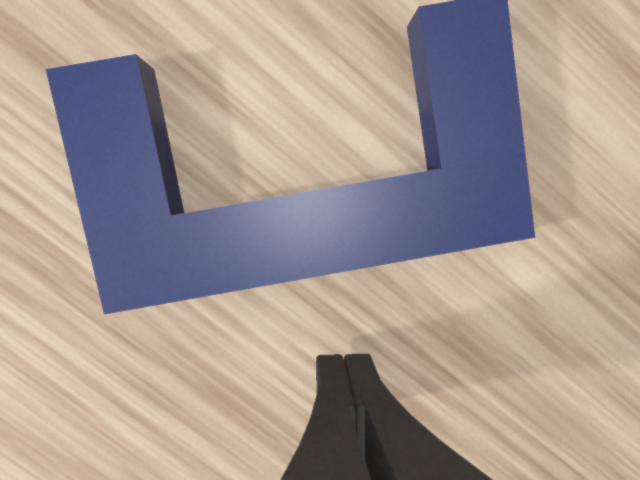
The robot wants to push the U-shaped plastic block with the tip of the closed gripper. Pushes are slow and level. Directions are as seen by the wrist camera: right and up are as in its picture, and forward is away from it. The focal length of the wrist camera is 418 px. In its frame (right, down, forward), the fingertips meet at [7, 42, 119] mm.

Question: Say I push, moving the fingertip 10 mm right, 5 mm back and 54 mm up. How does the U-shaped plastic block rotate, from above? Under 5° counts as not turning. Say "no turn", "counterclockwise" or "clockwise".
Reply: counterclockwise
